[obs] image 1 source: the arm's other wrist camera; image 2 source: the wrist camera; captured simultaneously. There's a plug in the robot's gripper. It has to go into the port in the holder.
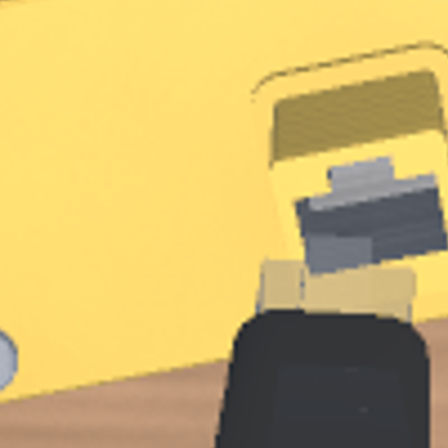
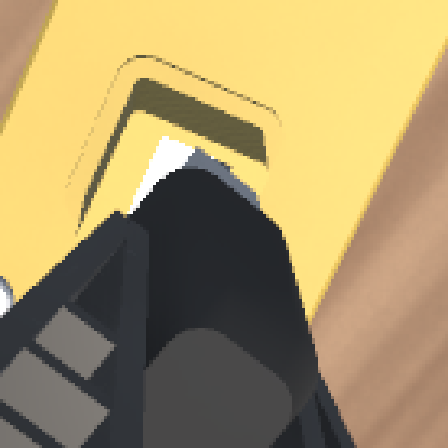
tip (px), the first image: [336, 300]
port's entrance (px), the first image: [372, 225]
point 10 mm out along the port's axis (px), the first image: [374, 272]
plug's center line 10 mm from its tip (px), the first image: [331, 356]
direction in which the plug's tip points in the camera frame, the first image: [0.04, -0.49, 0.87]
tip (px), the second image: [185, 219]
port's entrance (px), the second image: [171, 208]
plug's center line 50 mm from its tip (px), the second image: [197, 404]
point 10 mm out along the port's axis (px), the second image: [170, 237]
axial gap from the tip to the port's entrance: 14.3 mm
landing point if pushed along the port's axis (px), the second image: [185, 179]
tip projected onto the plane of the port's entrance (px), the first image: [335, 231]
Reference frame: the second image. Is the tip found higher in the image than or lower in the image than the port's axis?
higher
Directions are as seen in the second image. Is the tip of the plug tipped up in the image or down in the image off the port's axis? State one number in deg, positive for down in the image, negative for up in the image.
2
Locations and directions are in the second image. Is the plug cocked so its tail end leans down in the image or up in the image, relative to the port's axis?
up
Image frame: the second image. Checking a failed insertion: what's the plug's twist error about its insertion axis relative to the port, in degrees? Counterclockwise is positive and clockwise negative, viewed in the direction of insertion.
-15°
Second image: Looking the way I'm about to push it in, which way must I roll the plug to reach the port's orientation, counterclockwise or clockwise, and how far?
Counterclockwise, 15°.
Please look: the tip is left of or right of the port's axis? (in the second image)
right
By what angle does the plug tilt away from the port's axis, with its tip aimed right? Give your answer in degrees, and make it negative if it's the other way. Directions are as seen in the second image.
-1
